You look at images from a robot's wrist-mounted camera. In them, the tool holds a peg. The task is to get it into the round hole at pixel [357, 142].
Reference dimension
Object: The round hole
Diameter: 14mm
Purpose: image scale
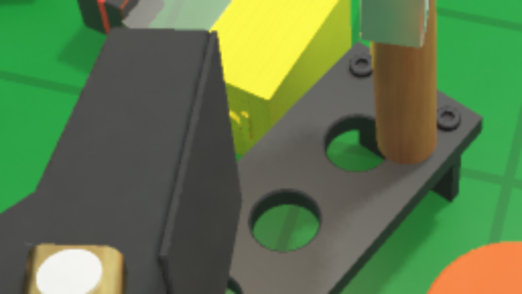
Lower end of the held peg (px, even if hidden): (407,142)
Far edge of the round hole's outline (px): (357,115)
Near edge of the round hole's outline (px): (357,170)
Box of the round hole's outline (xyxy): [324, 115, 390, 170]
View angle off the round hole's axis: 34°
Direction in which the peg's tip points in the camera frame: [-0.01, 0.60, 0.80]
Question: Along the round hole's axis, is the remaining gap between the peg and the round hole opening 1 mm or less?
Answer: Yes
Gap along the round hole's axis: 0.7 mm
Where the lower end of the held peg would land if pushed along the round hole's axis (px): (407,144)
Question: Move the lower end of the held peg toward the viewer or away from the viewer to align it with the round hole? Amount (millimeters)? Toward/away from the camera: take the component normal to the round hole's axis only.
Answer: Away, 0.5 mm
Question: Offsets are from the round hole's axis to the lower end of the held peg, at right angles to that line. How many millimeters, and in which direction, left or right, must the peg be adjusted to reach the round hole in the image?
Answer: 10.5 mm, left
